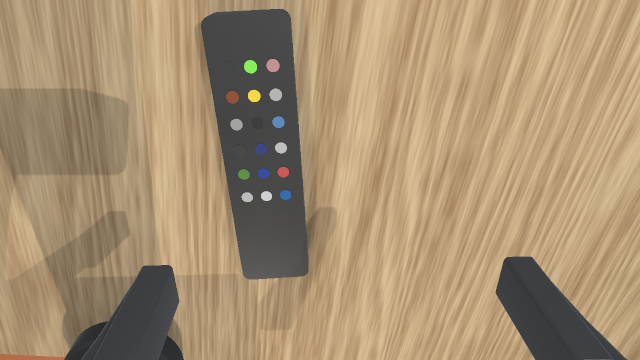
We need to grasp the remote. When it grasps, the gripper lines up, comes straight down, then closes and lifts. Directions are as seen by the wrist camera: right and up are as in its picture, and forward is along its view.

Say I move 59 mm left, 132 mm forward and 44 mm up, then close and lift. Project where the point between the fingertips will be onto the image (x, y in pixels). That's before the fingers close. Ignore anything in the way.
(234, 156)

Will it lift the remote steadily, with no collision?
Yes.
